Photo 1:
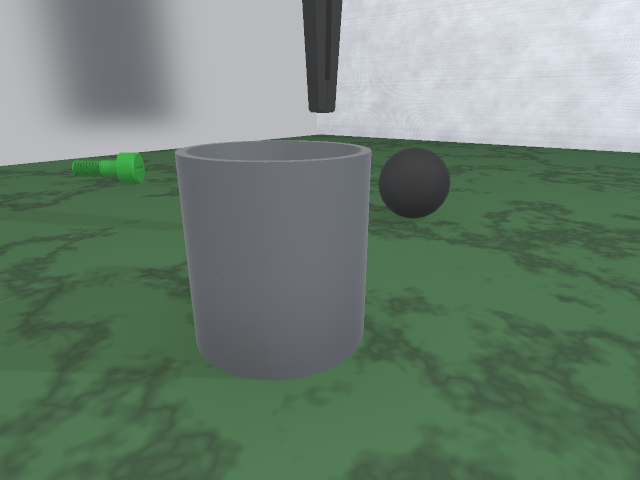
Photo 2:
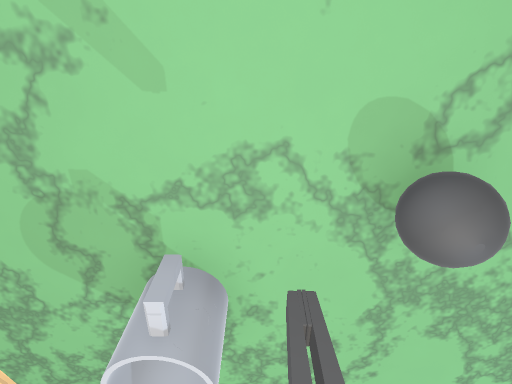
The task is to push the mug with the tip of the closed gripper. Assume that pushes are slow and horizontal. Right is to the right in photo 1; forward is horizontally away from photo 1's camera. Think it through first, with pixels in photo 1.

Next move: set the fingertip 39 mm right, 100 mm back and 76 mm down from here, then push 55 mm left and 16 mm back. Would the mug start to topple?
Center of mass: (272, 253)
Path: (401, 280) to (287, 294)
The push is 13 mm up, and the edge of the base is 33 mm past the center of mass.
Tipping takes table friction over about 2.5, and most tables have less.
Answer: No
